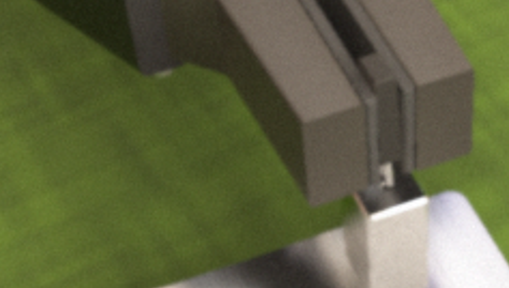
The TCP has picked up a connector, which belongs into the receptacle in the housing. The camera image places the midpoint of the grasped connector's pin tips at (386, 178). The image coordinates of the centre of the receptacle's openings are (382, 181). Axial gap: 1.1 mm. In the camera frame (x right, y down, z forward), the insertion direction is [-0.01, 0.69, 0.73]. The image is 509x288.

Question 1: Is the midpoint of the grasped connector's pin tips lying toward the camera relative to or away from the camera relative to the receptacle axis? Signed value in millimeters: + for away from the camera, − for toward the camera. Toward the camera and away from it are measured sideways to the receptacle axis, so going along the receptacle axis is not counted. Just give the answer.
0
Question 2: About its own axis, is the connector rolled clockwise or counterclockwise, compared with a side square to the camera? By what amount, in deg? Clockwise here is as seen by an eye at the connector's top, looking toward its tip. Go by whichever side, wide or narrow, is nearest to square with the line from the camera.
Unclear from this view: somewhere between 6 degrees clockwise and 25 degrees counterclockwise. A closer look or another angle would help.
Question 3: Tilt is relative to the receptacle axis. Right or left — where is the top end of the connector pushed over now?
It is pushed over to the left.
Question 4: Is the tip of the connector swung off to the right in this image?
Yes.
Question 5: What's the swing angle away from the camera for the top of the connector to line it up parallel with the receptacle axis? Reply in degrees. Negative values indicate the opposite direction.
1
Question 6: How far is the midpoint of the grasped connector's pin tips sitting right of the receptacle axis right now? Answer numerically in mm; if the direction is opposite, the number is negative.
1
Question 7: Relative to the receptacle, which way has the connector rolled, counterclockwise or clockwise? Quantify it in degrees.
Can't tell exactly from this view: probably between 24 degrees clockwise and 6 degrees counterclockwise. I'd look again from closer, or from another side.
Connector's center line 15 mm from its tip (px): (380, 111)
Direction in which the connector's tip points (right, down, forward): [0.02, 0.68, 0.74]
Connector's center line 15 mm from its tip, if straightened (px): (383, 110)
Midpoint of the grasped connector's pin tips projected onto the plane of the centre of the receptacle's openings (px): (386, 183)
